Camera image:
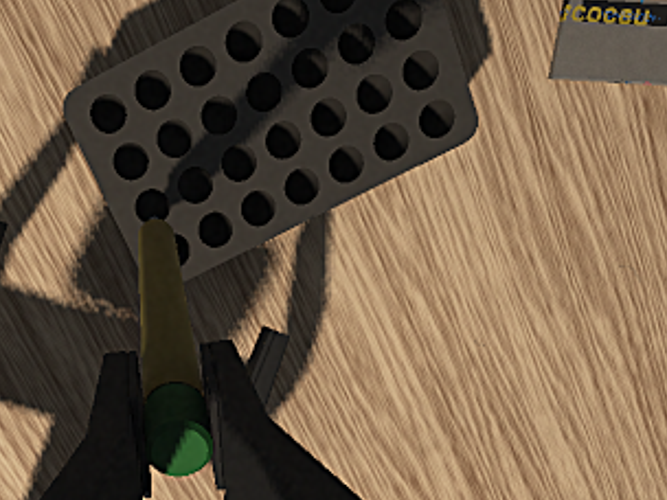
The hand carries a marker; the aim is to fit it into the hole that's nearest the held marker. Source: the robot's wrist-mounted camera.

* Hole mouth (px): x=152, y=207
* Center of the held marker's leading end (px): x=154, y=216
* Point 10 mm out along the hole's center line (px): x=152, y=207
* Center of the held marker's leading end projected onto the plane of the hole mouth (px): x=153, y=216
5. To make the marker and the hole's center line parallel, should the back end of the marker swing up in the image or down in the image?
Up
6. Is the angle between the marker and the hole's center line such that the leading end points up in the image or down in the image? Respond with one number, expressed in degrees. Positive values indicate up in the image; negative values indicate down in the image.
13
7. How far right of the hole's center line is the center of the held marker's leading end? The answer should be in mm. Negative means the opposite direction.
0.5
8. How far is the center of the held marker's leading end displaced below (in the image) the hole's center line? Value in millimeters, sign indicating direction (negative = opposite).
3.1
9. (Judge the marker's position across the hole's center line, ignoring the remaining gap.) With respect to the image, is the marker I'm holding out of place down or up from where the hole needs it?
down
